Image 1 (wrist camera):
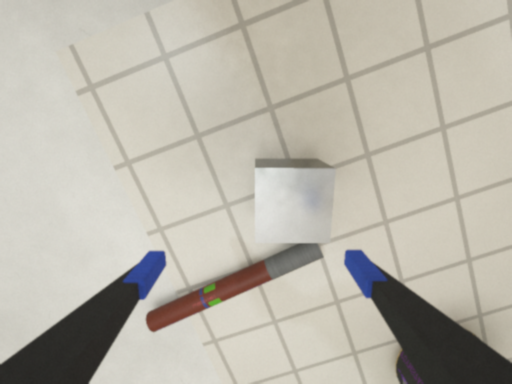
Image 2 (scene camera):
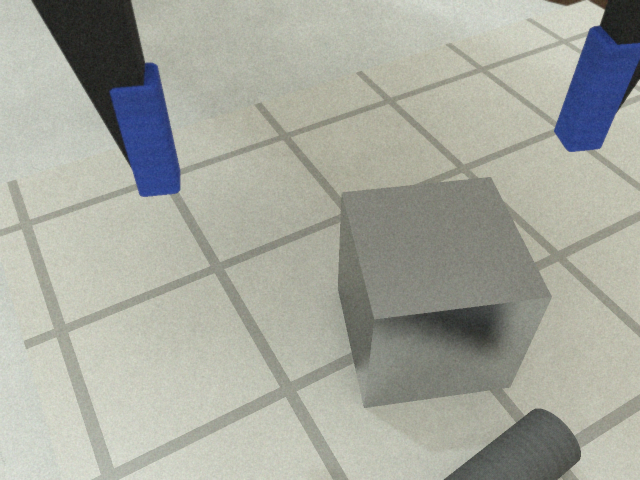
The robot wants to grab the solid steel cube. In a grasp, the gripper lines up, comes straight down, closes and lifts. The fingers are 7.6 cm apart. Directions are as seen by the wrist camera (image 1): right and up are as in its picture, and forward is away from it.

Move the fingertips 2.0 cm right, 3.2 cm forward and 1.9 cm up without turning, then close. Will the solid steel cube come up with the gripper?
No.
